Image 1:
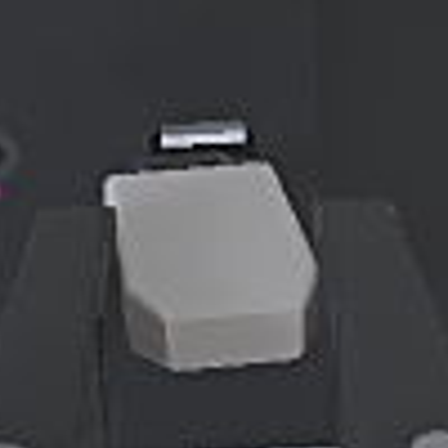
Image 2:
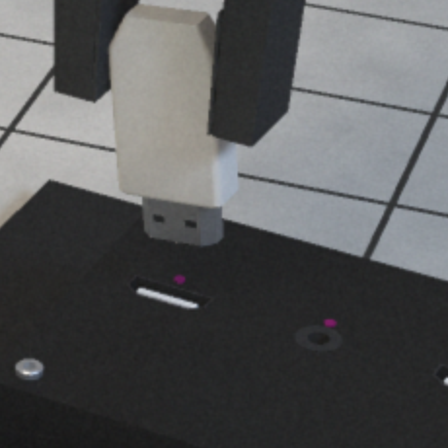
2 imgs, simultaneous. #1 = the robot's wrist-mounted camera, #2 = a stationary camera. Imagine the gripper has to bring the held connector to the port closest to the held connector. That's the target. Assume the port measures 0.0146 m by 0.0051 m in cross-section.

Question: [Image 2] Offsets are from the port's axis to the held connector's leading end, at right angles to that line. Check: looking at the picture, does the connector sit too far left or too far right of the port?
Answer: Too far right
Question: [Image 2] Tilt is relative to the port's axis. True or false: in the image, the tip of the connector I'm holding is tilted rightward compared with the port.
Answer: True
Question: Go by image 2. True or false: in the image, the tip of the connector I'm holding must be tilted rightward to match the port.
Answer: False
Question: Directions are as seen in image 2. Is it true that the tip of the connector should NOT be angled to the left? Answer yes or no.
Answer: no
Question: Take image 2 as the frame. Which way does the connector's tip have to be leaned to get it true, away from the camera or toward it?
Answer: Away
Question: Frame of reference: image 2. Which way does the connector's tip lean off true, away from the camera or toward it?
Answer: Toward
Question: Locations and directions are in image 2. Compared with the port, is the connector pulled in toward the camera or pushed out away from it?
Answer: Pulled in
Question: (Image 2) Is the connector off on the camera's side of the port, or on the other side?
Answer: the camera's side
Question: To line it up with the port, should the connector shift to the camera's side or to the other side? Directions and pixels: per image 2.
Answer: the other side
